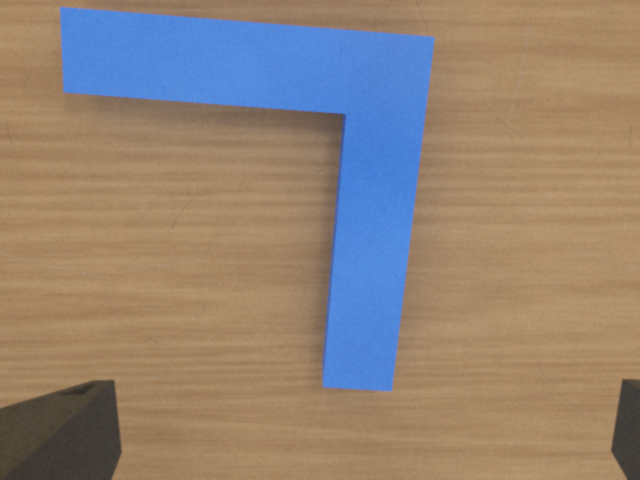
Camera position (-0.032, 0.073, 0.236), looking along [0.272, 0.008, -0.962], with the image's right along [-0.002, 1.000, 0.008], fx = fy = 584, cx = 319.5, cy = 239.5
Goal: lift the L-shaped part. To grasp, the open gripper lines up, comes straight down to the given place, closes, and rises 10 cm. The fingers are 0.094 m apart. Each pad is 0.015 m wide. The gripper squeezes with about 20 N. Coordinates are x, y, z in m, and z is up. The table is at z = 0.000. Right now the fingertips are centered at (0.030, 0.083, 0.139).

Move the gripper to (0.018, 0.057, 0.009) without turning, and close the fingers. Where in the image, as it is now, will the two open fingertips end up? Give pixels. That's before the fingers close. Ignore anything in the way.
(157, 207) and (394, 207)

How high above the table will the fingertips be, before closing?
0.009 m

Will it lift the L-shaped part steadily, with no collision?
No

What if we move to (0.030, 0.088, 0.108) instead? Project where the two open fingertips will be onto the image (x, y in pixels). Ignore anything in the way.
(180, 343) and (572, 343)
